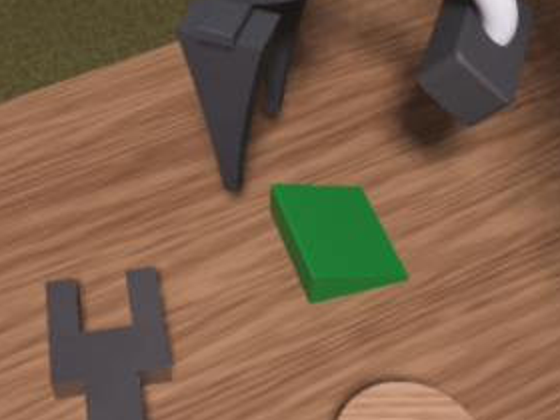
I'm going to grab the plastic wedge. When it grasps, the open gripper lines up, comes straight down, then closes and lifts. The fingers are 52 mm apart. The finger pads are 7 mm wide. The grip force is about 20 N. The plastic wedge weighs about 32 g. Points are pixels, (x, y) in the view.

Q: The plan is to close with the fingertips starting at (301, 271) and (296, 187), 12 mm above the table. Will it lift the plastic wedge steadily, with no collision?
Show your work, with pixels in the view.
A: Way in: a finger hits the plastic wedge at (309, 271).
Answer: No.
